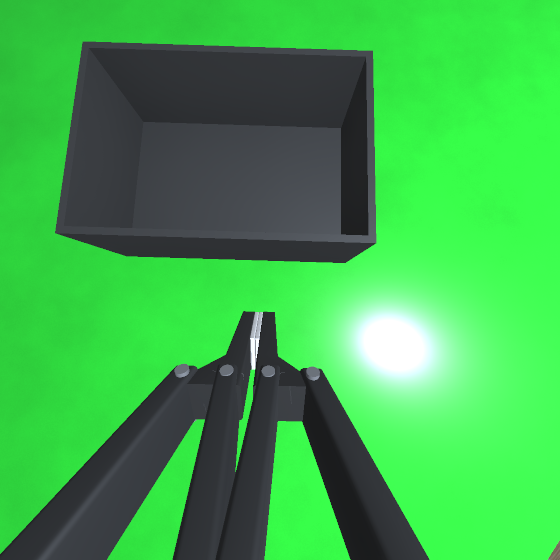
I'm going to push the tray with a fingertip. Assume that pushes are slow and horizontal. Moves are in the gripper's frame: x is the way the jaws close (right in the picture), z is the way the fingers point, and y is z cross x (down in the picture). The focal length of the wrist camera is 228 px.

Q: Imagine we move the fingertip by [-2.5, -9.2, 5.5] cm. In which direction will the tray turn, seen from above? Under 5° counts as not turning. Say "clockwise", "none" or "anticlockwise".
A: none

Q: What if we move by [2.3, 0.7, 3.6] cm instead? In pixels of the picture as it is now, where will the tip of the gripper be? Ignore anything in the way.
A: [297, 303]

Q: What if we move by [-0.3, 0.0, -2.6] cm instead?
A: [247, 362]

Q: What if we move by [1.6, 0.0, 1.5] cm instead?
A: [289, 312]

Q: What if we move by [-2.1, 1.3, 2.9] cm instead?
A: [232, 315]

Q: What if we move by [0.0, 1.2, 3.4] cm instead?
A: [263, 311]

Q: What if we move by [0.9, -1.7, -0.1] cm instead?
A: [276, 299]

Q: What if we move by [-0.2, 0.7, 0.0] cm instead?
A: [255, 336]
